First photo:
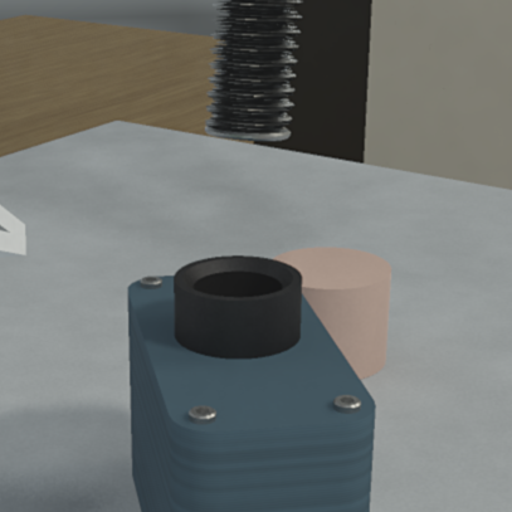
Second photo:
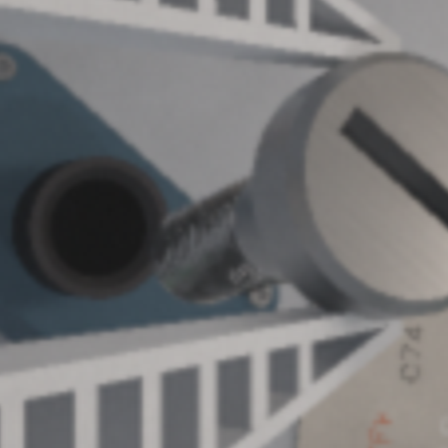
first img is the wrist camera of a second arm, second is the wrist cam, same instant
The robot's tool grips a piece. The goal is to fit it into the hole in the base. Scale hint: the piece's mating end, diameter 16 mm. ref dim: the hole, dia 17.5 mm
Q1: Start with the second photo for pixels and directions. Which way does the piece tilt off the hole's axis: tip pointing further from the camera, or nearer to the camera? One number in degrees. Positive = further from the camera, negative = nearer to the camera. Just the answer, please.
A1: 1
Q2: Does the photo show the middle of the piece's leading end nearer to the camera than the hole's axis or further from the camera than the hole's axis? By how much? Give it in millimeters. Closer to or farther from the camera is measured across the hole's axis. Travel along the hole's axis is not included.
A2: 5.5 mm further
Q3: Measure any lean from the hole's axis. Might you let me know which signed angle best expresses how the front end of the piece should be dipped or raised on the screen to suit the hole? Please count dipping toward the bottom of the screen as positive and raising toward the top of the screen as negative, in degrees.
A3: -8°
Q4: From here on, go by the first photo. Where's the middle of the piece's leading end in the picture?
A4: (247, 135)
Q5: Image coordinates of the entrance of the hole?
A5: (237, 277)
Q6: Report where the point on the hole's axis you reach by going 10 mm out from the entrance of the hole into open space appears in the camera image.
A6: (238, 228)
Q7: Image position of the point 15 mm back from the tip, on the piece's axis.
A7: (253, 50)
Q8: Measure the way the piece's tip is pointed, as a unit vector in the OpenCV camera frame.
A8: [-0.04, 0.95, 0.30]
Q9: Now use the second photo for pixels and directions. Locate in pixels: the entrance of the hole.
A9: (102, 227)
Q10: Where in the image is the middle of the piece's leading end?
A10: (197, 254)
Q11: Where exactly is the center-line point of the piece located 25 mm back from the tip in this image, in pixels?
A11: (260, 232)
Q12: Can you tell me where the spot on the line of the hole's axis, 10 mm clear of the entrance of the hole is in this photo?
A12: (121, 226)
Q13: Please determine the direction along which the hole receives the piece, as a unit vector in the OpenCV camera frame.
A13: [-0.56, 0.07, 0.83]
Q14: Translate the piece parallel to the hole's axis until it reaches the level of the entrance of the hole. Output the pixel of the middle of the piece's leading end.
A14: (132, 253)
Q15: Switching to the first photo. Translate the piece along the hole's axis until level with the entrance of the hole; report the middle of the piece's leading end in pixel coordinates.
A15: (245, 290)
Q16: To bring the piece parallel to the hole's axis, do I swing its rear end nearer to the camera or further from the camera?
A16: nearer
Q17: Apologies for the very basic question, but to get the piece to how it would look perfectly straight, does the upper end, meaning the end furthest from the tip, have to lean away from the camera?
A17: No
